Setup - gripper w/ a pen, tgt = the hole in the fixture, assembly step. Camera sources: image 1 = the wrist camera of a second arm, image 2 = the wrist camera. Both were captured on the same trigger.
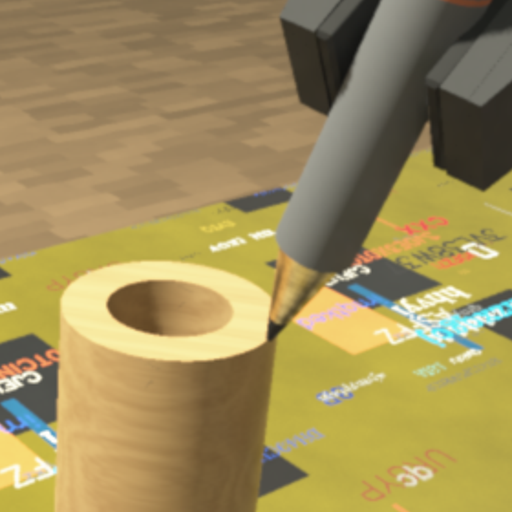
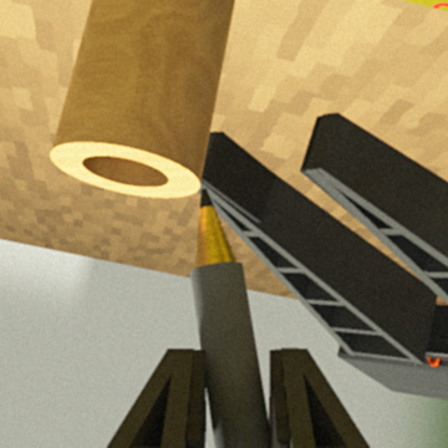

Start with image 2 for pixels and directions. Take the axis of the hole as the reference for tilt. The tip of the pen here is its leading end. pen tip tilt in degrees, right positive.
-19
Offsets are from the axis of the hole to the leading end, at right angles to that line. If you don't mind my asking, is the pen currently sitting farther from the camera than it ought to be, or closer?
closer
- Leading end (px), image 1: (269, 338)
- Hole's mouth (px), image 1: (169, 307)
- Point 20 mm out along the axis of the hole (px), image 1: (180, 162)
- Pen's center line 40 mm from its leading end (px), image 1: (406, 58)
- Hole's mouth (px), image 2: (125, 172)
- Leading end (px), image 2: (203, 189)
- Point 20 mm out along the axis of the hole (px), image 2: (101, 276)
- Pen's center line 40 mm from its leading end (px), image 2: (239, 415)
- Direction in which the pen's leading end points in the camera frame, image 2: [-0.16, -0.93, 0.34]
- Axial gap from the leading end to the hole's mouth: 1 mm
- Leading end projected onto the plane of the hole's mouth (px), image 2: (205, 183)
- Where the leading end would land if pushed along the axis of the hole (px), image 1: (268, 346)
